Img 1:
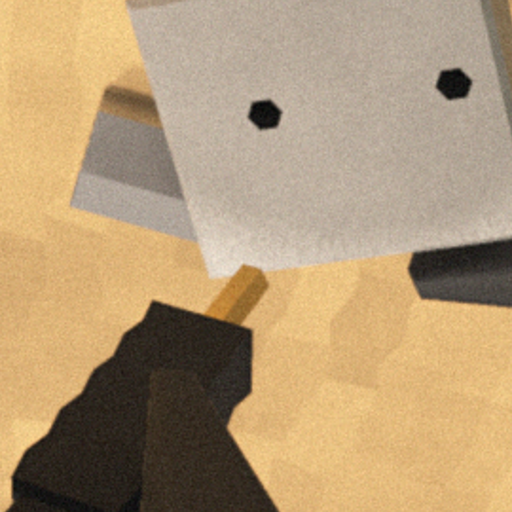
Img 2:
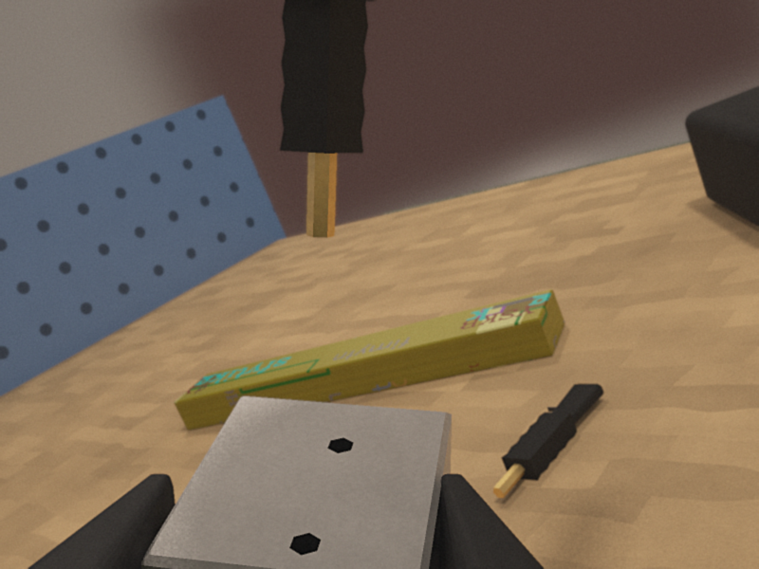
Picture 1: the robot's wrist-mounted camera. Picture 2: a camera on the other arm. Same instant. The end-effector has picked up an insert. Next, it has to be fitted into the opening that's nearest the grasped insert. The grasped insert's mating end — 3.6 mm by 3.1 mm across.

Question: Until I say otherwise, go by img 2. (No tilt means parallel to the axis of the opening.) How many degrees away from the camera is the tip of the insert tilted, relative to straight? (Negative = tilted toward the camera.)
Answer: -12°
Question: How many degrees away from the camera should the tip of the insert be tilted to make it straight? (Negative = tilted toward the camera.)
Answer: 12°
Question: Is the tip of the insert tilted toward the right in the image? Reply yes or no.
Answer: no
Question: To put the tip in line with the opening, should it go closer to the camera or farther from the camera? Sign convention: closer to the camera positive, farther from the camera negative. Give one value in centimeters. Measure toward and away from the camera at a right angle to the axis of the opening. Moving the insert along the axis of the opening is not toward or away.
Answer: -0.54
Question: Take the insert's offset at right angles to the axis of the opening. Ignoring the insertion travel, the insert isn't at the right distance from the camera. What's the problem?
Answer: It's too close to the camera.
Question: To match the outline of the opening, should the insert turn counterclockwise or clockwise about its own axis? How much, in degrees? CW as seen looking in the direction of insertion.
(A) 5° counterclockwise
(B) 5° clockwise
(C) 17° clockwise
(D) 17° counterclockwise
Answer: D
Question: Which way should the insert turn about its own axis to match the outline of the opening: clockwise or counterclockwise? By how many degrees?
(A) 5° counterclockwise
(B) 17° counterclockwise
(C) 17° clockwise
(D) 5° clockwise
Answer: B
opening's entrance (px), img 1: (264, 114)
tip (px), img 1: (252, 280)
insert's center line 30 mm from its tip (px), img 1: (90, 492)
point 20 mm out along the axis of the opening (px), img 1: (228, 201)
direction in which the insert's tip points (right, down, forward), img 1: [0.42, -0.36, 0.83]
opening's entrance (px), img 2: (340, 445)
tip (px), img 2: (320, 235)
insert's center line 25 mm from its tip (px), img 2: (325, 32)
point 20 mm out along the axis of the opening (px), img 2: (335, 327)
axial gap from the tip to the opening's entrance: 3.59 cm
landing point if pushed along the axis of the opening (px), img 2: (331, 467)
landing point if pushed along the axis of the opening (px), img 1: (313, 108)
